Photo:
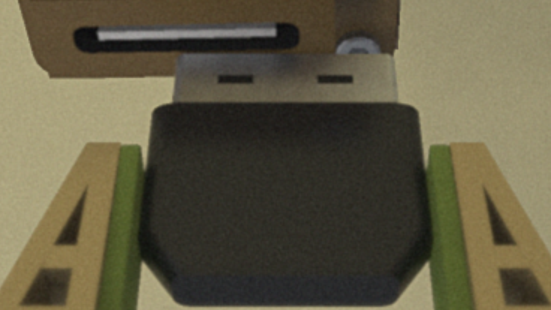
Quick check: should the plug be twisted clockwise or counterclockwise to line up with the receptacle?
counterclockwise

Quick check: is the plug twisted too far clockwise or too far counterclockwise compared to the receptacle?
clockwise

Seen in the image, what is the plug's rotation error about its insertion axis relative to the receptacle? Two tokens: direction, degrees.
clockwise 2

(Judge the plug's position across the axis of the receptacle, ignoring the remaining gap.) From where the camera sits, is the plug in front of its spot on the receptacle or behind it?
behind

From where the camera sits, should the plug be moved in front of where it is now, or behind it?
in front

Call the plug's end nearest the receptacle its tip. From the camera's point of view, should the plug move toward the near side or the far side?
Toward the near side.

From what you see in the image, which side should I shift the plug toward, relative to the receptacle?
The left
